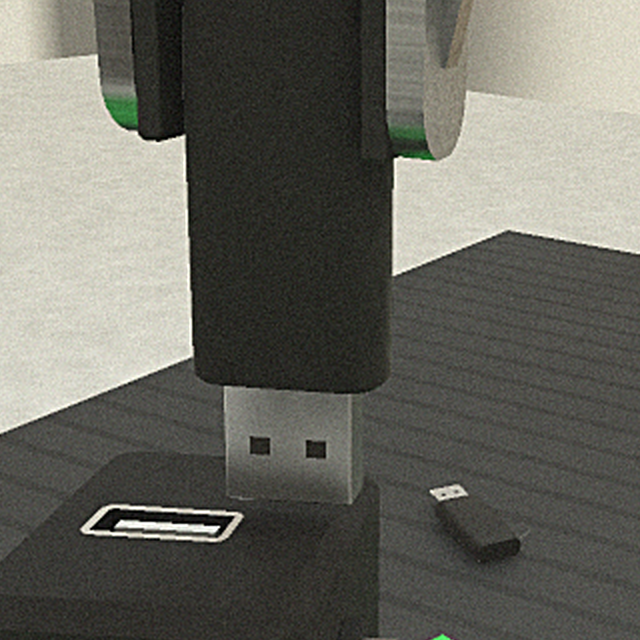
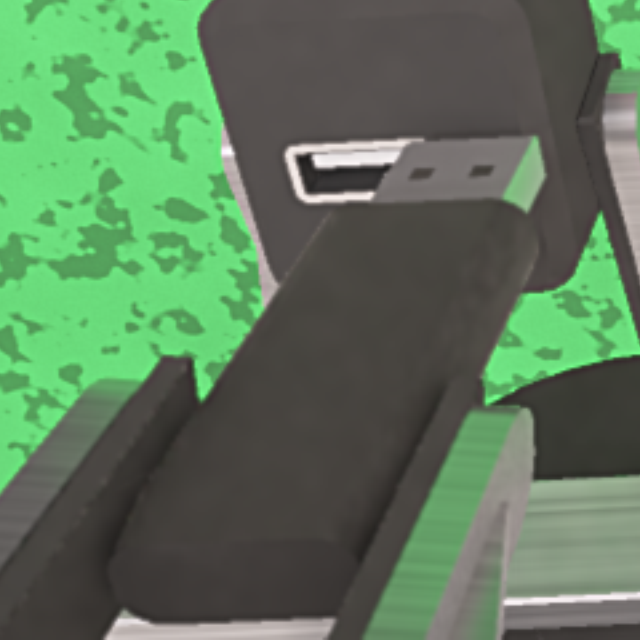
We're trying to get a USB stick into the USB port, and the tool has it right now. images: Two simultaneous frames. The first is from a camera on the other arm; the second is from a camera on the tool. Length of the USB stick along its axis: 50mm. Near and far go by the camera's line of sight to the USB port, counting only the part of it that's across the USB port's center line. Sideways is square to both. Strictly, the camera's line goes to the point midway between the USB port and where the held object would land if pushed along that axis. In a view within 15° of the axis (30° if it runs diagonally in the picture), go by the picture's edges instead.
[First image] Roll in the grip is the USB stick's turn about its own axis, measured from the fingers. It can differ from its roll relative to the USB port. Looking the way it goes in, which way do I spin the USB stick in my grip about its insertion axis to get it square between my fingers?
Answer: Clockwise

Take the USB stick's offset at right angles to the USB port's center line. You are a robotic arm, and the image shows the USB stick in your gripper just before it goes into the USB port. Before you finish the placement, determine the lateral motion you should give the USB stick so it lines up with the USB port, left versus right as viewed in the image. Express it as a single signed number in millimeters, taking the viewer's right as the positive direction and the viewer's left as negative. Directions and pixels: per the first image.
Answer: -12 mm
